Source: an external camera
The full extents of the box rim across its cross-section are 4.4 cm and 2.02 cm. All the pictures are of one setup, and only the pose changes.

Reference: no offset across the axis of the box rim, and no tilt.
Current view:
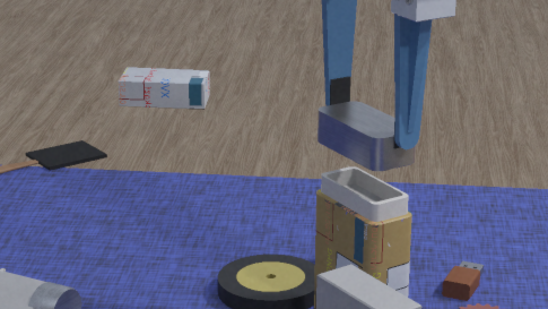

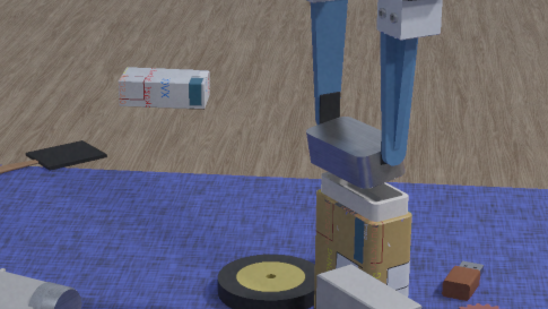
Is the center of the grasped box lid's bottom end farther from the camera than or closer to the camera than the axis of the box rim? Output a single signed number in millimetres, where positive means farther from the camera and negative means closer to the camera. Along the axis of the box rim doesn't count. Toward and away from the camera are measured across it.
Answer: 1
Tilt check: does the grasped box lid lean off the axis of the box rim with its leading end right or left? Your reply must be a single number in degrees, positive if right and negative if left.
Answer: 8.8
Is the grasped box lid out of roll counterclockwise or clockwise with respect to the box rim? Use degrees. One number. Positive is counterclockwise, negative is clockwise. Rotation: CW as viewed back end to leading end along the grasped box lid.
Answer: -1.3
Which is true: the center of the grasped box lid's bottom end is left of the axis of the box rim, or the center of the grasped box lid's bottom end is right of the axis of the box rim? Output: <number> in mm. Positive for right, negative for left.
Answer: -4
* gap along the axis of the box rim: 8 mm

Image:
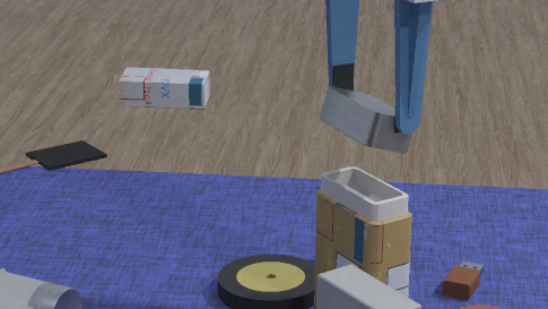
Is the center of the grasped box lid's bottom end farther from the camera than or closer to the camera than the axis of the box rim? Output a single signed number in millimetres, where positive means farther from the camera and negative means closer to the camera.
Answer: 3
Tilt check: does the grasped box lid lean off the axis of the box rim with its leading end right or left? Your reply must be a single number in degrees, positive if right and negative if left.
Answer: -13.9
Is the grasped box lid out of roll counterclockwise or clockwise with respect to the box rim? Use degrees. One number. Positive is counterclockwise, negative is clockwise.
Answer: -7.7
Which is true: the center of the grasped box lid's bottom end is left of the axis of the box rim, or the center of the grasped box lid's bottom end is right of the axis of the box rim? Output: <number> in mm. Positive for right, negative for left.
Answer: -2
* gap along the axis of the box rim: 23 mm

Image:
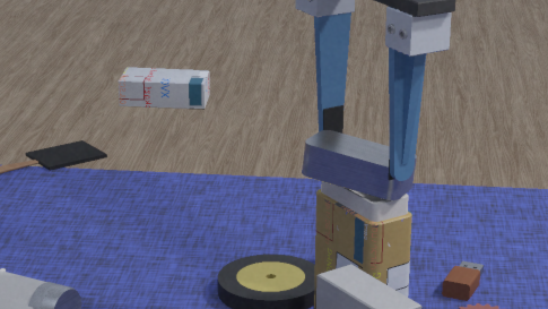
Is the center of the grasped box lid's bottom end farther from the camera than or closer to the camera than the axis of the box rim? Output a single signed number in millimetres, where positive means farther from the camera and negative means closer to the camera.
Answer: -2
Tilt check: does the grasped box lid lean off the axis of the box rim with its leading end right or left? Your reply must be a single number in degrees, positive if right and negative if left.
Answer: -5.5
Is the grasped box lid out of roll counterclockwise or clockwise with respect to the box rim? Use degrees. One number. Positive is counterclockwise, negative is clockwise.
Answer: 30.5
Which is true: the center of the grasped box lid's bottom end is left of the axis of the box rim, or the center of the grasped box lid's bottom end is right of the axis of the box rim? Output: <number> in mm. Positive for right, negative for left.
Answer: -3
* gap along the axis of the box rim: 3 mm

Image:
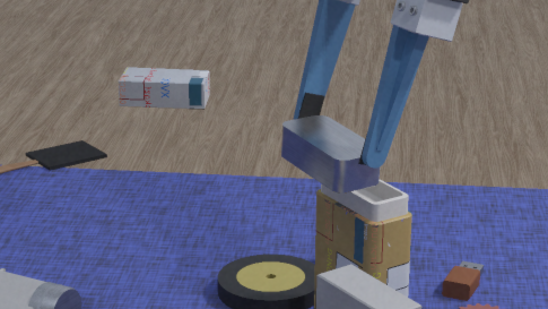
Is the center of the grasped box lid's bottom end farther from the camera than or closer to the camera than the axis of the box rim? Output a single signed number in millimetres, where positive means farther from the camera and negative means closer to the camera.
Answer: -12
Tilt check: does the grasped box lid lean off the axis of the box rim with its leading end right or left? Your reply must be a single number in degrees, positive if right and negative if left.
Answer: -2.0
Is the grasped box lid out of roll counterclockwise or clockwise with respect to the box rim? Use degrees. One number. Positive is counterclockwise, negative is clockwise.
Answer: 0.0
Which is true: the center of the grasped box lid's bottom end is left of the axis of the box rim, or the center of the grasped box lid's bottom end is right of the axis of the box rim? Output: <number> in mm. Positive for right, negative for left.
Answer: -16
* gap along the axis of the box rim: 12 mm

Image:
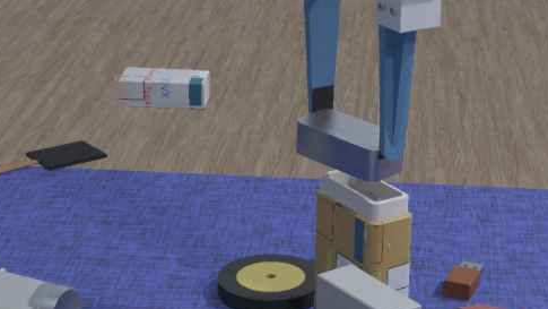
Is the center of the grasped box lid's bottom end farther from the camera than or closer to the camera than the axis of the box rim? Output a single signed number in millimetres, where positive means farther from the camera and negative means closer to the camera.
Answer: -2
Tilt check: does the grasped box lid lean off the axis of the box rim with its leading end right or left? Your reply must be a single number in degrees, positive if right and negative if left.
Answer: -1.9
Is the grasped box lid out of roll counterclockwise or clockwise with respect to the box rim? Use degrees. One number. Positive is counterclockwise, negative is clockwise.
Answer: 14.3
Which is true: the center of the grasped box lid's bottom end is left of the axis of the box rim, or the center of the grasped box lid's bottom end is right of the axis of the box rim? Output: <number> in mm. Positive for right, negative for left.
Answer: -7
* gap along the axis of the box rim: 12 mm

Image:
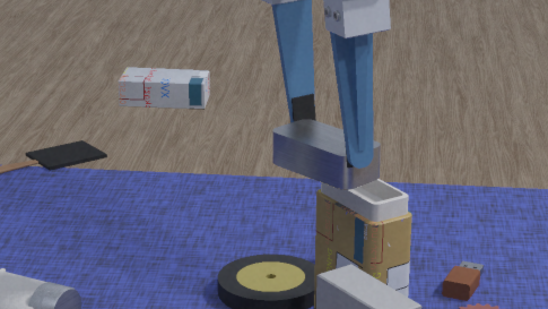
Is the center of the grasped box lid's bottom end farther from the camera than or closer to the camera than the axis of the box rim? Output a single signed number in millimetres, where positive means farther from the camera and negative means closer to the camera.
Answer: -12
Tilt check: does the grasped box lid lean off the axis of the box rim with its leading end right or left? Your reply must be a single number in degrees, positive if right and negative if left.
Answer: 0.8
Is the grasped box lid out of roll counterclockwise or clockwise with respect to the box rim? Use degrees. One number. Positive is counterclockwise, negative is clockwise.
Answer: 11.1
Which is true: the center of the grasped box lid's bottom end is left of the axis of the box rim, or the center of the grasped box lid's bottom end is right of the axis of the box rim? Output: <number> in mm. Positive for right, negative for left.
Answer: -17
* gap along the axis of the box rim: 12 mm

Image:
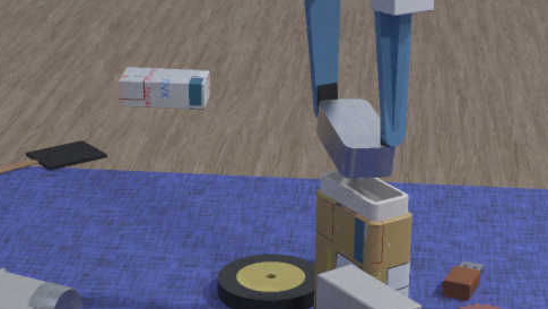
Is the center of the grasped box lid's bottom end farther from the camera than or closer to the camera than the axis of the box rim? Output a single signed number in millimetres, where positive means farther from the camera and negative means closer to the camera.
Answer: 7
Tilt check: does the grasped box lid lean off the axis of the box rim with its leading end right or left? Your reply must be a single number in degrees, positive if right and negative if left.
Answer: -4.8
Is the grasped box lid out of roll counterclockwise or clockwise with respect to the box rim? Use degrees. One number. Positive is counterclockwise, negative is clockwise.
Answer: -17.9
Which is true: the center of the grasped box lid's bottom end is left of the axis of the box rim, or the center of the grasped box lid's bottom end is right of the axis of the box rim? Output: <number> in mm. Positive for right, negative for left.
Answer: -6
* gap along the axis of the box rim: 13 mm
